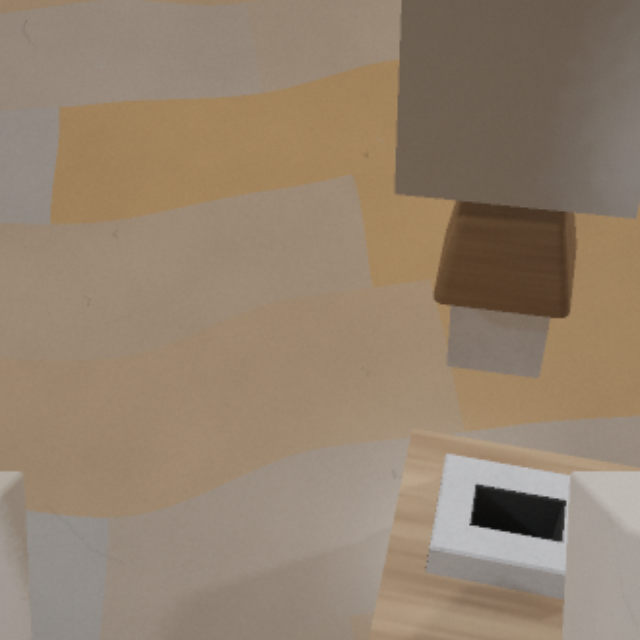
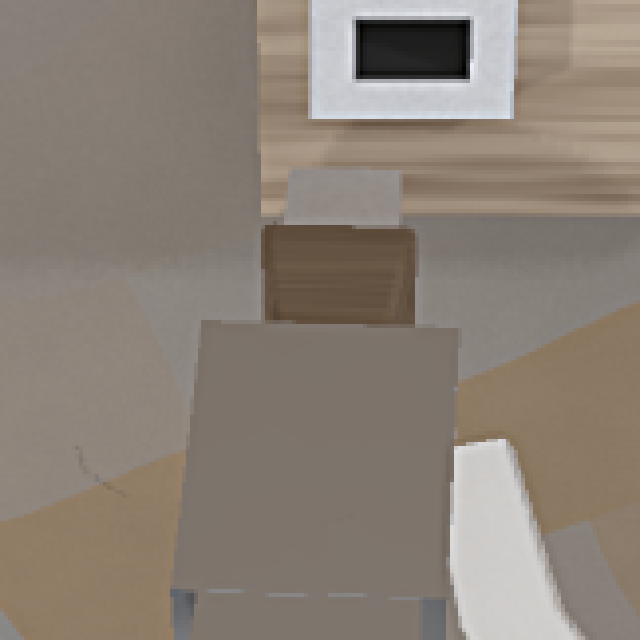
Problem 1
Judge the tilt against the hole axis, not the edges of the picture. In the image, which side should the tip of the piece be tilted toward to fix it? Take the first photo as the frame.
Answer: Left
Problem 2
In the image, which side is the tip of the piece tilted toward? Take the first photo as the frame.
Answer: Right
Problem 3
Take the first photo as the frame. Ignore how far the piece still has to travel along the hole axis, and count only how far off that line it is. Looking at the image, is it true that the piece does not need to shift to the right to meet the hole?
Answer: No
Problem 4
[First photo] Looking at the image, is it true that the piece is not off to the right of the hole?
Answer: Yes
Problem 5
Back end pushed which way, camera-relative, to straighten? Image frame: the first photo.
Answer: Away from the camera.
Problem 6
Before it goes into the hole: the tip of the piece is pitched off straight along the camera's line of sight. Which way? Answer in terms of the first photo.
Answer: Away from the lens
